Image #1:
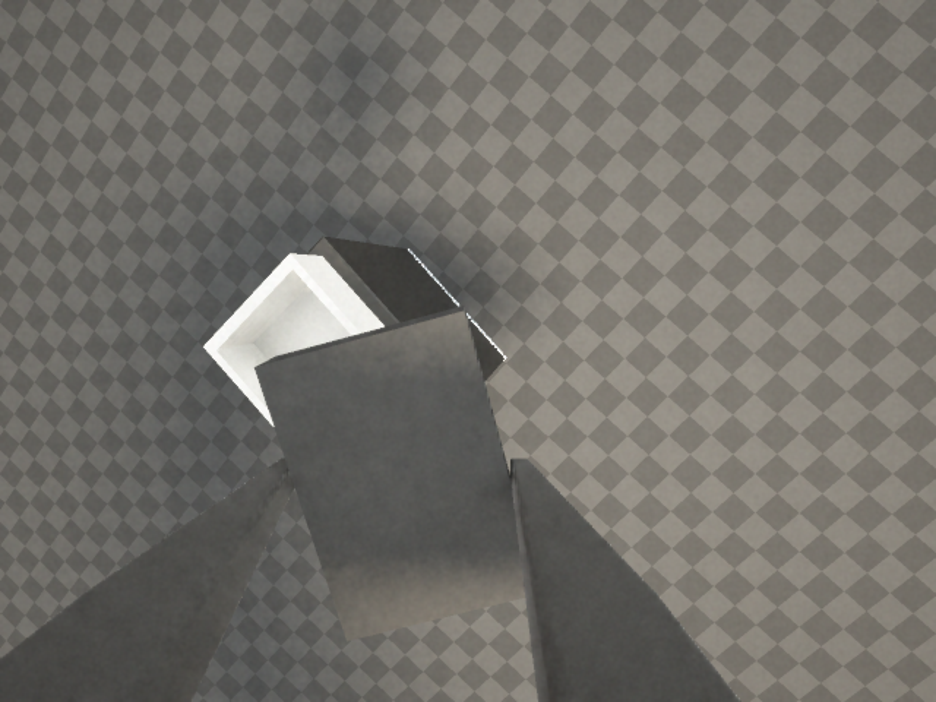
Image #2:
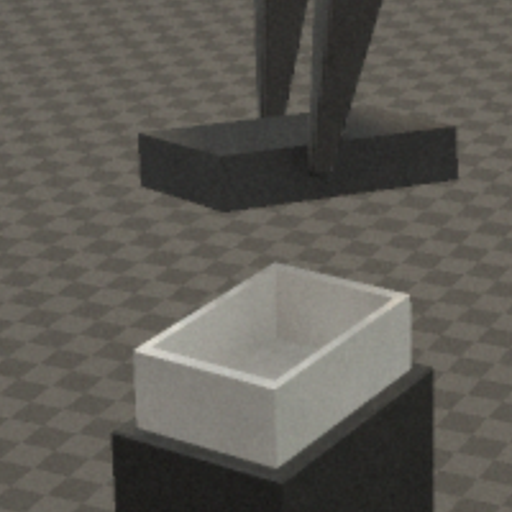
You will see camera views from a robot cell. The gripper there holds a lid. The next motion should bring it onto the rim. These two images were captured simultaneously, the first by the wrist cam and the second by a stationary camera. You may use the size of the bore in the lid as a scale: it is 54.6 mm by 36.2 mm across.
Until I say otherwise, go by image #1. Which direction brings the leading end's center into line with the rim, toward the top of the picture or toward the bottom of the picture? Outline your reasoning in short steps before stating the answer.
Leading end at (408, 461), rim at (314, 379)
Gap along the axis ≈ 18.8 mm
Pushed straight on, it lands at (431, 437)
Its miss has a component of 51.9 px toward the bottom of the picture
Scale that way ≈ 3.86 px/mm
Offset = 51.9 / 3.86 = 13.4 mm
=> Up
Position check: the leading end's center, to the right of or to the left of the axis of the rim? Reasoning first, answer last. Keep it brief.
Leading end at (408, 461), rim at (314, 379)
Gap along the axis ≈ 18.8 mm
Pushed straight on, it lands at (431, 437)
Its miss has a component of 116.1 px to the right
Scale that way ≈ 3.75 px/mm
Offset = 116.1 / 3.75 = 31.0 mm
=> Right
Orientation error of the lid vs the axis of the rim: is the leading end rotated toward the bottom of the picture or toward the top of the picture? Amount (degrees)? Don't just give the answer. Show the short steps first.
Leading end at (408, 461)
10 mm back along its center line: (403, 480)
If it were straight, that would be at (394, 478)
The difference has a component of 1.4 px toward the bottom of the picture
At about 4.83 px/mm, that's 1.4 / 4.83 = 0.3 mm
Its tail end leans asin(0.3 / 10) = 2° that way, so its leading end points toward the top of the picture
=> 2° up
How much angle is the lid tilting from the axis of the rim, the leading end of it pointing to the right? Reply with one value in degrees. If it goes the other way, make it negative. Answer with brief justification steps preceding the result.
Leading end at (408, 461)
10 mm back along its center line: (403, 480)
If it were straight, that would be at (394, 478)
The difference has a component of 9.3 px to the right
At about 4.83 px/mm, that's 9.3 / 4.83 = 1.9 mm
Its tail end leans asin(1.9 / 10) = 11° that way, so its leading end points to the left
=> -11
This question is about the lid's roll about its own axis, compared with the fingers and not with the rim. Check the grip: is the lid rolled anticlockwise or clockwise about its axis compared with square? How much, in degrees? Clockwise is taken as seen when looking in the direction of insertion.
15° anticlockwise
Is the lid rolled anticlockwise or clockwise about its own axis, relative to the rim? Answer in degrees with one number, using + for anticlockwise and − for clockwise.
-28
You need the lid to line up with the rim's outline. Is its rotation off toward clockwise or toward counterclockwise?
It's off toward clockwise.
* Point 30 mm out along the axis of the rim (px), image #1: (246, 406)
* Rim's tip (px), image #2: (274, 322)
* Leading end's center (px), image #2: (298, 183)
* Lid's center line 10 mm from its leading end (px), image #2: (296, 139)
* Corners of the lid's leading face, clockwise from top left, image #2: (140, 186), (365, 156), (458, 180), (222, 213)
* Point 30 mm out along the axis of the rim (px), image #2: (271, 192)
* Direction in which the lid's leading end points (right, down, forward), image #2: [0.04, 0.99, 0.16]
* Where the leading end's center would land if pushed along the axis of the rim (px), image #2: (299, 260)
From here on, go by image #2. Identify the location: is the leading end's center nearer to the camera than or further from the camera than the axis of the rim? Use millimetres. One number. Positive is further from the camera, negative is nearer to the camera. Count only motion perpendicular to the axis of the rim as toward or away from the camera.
33.2
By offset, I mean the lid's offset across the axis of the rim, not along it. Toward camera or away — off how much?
33.2 mm away from the camera.
